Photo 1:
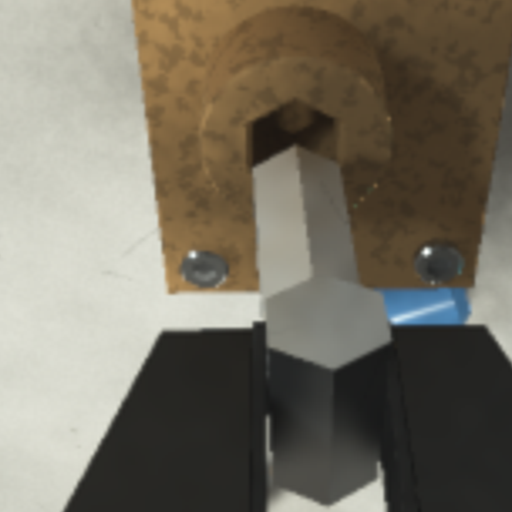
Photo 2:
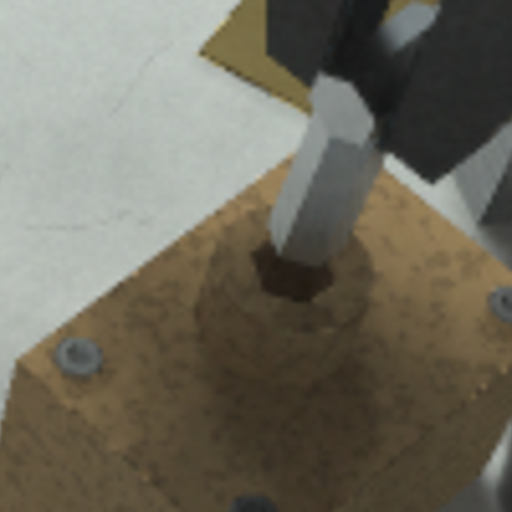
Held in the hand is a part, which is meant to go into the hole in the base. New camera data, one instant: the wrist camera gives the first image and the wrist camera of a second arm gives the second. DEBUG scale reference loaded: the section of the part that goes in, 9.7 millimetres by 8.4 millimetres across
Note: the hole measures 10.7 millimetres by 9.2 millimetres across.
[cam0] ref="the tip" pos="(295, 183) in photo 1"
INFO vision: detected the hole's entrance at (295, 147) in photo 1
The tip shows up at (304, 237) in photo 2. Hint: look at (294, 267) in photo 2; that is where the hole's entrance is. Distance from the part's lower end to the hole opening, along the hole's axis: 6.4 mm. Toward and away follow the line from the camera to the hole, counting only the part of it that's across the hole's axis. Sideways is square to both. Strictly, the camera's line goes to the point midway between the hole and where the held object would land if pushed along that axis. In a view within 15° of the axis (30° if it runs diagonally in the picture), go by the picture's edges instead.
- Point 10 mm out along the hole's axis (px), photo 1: (297, 202)
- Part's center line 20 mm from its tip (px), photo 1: (311, 320)
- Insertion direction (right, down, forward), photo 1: [0.01, -0.70, 0.72]
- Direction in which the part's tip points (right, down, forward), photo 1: [-0.04, -0.72, 0.69]
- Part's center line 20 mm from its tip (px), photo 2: (345, 144)
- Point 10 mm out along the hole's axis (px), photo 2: (312, 220)
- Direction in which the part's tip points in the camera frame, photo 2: [-0.01, 0.48, 0.88]
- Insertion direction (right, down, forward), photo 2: [-0.01, 0.53, 0.85]
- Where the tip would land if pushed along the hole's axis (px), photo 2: (293, 267)
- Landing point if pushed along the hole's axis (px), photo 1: (294, 148)
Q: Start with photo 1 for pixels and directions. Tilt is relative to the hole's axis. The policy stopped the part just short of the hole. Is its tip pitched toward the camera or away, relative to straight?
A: Its tip is pitched toward the camera.
